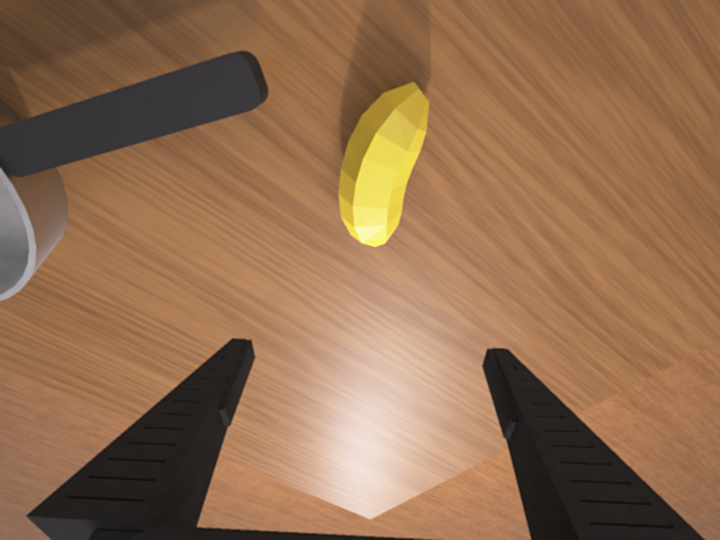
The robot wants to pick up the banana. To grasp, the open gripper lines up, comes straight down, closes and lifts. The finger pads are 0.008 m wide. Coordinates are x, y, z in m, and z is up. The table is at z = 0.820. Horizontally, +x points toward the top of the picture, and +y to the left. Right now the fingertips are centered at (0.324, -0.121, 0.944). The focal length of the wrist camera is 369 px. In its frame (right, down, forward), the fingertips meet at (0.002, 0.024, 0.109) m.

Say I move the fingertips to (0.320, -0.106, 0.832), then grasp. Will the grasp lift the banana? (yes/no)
yes

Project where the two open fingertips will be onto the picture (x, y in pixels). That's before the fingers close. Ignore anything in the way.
(284, 204) and (406, 207)

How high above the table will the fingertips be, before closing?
0.012 m

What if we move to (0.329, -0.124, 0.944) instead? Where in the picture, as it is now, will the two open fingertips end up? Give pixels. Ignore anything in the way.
(259, 335) and (496, 343)

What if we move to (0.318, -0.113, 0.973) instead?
(192, 450) and (473, 463)

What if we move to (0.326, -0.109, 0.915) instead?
(241, 282) and (430, 288)

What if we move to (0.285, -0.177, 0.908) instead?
(418, 354) and (577, 360)

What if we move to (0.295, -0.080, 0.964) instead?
(116, 461) and (340, 471)

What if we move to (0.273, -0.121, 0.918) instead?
(288, 386) and (445, 392)

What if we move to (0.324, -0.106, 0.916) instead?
(234, 290) and (422, 296)

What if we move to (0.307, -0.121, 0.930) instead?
(273, 352) and (465, 359)
